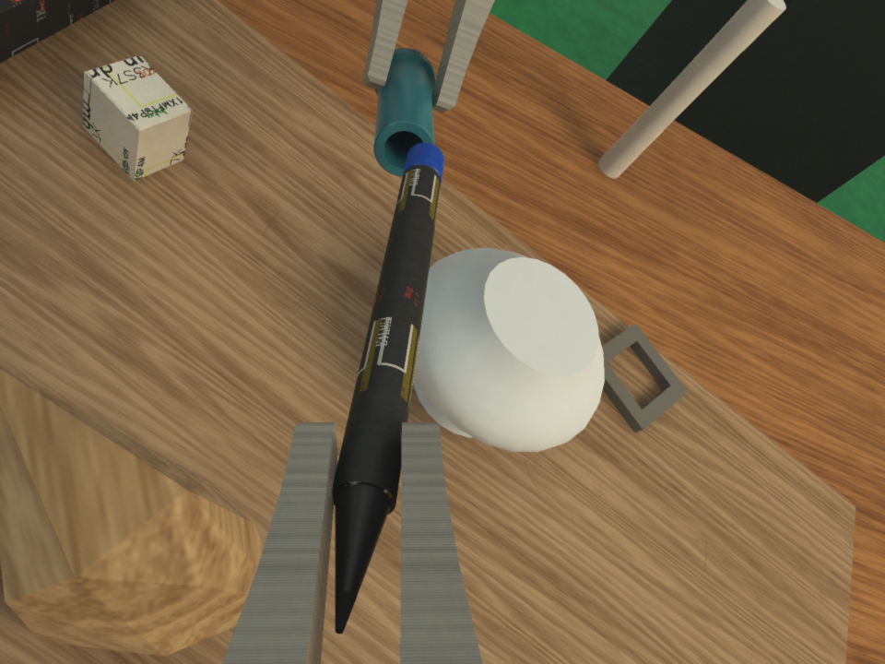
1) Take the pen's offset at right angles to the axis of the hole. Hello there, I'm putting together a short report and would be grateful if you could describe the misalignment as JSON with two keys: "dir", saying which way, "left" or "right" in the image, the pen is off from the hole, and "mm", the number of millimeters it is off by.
{"dir": "right", "mm": 5.7}
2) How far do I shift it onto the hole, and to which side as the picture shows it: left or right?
5.7 mm to the left
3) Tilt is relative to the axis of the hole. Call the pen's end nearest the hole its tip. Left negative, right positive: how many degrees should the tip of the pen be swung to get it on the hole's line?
-6.4°
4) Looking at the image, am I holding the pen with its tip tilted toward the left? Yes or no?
No
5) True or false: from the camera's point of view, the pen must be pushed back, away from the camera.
True
